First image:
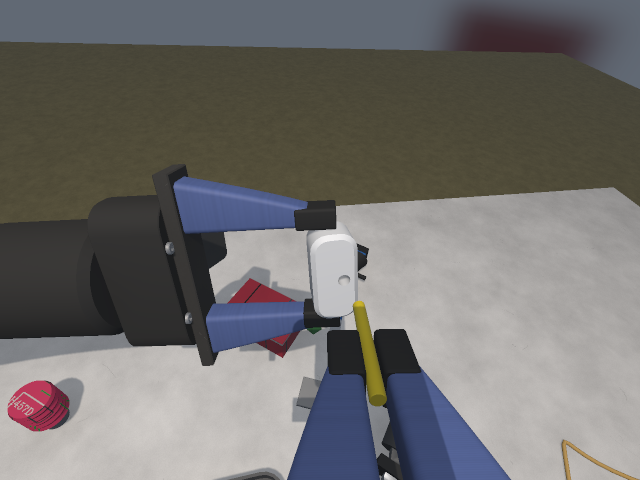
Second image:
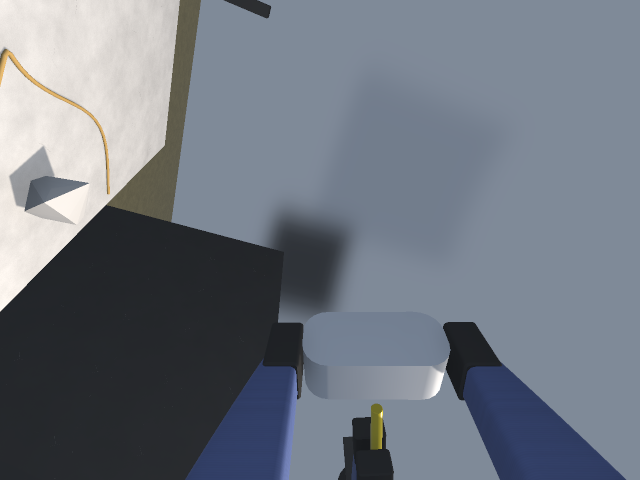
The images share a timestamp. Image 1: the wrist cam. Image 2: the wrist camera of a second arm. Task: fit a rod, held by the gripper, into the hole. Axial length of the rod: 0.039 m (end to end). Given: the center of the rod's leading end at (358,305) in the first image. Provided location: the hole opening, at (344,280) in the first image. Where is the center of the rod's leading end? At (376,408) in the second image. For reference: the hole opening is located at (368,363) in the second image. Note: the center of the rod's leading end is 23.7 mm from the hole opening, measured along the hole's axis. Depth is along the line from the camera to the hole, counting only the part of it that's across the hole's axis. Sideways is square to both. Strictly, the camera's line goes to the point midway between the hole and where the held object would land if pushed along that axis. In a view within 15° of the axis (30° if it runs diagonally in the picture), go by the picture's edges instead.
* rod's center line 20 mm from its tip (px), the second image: (376,446)
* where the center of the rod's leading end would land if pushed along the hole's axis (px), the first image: (344,271)
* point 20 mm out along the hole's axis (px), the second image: (365,402)
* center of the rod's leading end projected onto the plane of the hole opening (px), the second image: (382,363)
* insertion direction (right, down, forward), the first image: [-0.14, -0.40, 0.91]

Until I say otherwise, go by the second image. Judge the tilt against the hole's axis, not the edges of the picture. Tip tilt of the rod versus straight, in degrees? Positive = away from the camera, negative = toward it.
+7.1°

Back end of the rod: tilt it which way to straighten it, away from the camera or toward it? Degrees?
Away from the camera, 7.1°

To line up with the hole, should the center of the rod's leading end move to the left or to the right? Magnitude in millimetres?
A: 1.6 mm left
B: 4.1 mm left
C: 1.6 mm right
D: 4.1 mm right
B

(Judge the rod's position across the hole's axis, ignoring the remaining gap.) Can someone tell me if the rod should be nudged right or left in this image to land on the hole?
It should be nudged left.
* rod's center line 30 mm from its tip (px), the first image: (372,371)
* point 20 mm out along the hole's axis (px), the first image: (356,309)
